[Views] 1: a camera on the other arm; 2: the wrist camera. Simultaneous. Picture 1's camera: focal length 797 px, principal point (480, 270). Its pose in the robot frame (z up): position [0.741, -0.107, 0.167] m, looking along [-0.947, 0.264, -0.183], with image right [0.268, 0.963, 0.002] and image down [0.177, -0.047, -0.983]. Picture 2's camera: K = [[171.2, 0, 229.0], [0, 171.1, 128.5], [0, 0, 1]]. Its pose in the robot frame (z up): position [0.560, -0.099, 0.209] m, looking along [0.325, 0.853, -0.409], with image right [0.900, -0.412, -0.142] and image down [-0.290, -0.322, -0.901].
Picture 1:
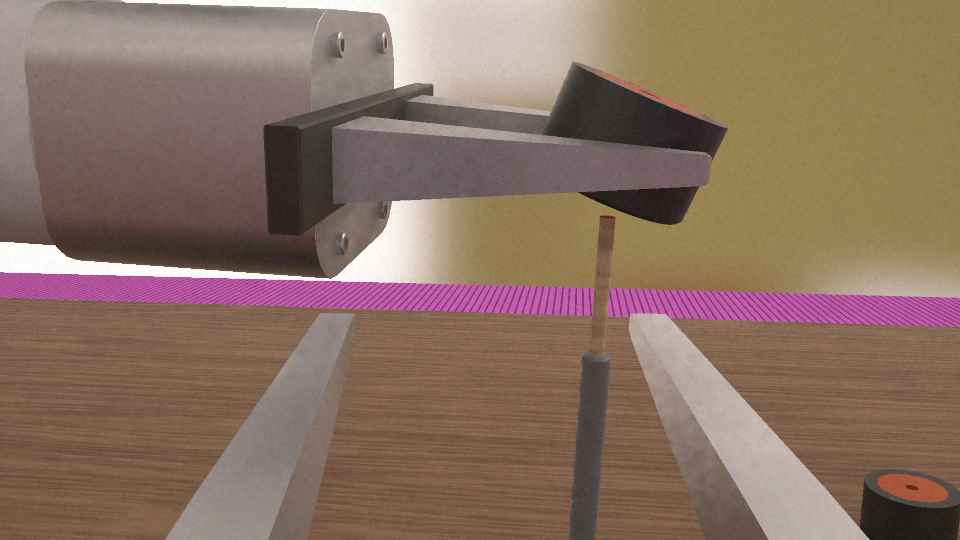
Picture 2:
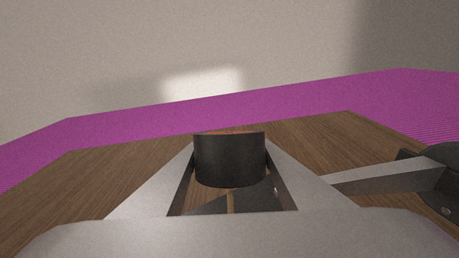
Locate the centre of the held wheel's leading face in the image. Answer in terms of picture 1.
(605, 189)
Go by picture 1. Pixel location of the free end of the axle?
(607, 217)
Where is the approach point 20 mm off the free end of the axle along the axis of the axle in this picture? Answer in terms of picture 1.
(615, 125)
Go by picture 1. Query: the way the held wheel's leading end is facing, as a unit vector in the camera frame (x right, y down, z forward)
[-0.37, 0.87, 0.31]
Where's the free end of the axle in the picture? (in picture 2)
(229, 184)
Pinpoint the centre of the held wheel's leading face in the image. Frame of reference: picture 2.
(230, 175)
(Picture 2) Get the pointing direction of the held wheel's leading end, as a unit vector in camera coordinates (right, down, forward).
[0.04, 1.00, 0.03]
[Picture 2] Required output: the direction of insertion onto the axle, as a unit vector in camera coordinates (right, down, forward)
[0.04, 0.93, 0.37]
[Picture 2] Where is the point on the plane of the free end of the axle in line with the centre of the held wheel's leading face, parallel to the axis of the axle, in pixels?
(231, 185)
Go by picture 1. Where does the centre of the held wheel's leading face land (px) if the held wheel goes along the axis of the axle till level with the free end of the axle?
(603, 217)
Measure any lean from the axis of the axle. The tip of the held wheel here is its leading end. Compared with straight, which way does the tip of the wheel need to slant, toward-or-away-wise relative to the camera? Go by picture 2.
Away from the camera
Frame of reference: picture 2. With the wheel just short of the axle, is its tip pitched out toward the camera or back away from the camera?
Out toward the camera
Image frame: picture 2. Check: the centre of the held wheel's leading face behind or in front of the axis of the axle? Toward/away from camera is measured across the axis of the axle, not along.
in front
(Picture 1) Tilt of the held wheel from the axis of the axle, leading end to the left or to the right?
left
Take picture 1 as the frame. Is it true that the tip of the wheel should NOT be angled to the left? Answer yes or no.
yes
